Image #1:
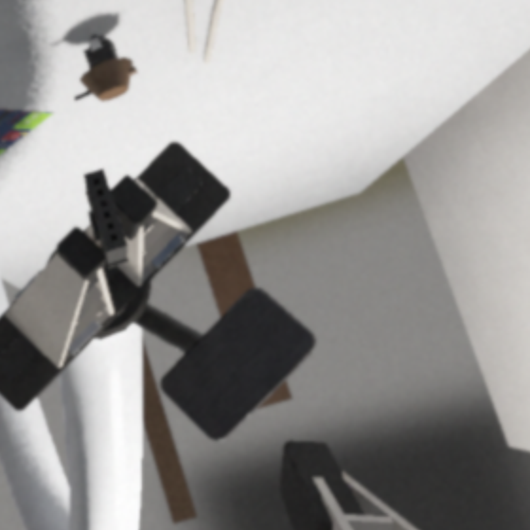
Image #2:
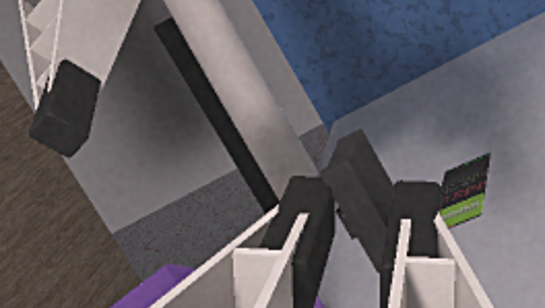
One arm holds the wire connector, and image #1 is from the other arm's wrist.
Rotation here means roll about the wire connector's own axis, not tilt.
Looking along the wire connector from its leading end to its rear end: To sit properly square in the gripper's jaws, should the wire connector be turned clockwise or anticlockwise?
Anticlockwise
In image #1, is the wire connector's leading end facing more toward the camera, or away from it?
Toward
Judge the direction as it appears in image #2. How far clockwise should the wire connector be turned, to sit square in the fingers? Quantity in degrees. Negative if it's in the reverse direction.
29
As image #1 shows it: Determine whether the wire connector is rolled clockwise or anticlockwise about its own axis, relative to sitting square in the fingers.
Clockwise
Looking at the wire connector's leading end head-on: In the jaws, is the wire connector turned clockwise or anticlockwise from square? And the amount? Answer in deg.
29 degrees clockwise
